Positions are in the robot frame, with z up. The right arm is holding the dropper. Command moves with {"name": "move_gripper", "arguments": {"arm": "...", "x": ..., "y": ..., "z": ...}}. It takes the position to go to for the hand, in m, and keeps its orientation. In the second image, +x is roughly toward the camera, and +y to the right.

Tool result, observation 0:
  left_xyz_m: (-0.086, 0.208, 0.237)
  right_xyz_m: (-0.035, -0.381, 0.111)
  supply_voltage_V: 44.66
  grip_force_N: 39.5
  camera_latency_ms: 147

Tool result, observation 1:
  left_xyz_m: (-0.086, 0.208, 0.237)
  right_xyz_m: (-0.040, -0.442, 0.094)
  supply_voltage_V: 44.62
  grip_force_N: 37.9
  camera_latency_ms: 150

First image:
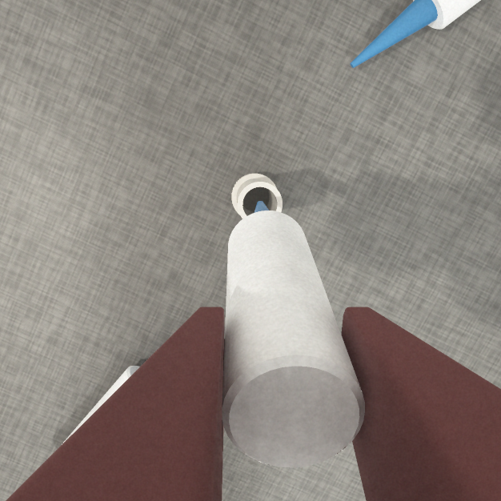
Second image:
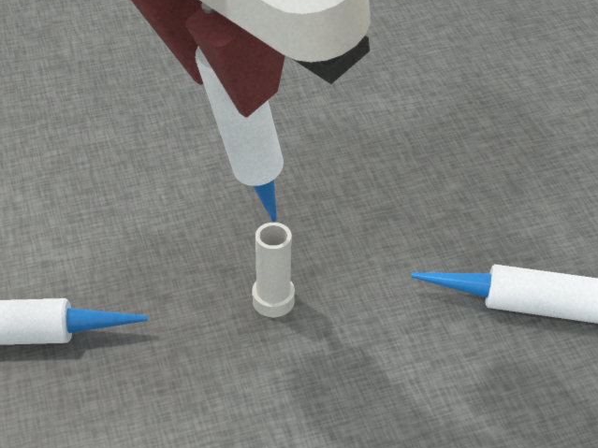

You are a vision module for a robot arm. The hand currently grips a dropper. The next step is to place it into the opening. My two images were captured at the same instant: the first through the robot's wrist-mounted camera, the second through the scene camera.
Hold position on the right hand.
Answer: {"name": "move_gripper", "arguments": {"arm": "right", "x": -0.040, "y": -0.442, "z": 0.094}}

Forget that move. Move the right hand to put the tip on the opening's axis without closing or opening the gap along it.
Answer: {"name": "move_gripper", "arguments": {"arm": "right", "x": -0.039, "y": -0.442, "z": 0.094}}
